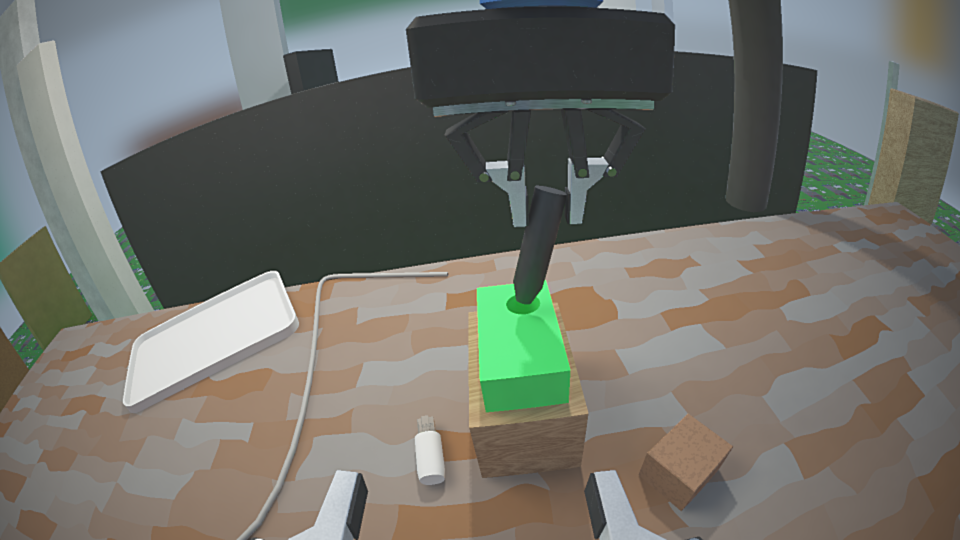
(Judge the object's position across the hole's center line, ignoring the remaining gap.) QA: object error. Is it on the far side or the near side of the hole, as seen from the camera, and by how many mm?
Near side, 7.8 mm
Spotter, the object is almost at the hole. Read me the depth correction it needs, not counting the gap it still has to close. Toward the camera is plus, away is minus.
-7.8 mm
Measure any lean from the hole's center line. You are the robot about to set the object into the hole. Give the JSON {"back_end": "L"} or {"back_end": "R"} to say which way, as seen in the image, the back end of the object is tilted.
{"back_end": "R"}
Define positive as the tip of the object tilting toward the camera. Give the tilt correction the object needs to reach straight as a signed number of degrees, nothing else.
-11.6
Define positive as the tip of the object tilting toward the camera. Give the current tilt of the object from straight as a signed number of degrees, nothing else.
11.6
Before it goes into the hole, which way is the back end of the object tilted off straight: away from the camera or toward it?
The back end is tilted 11.6° away from the camera.
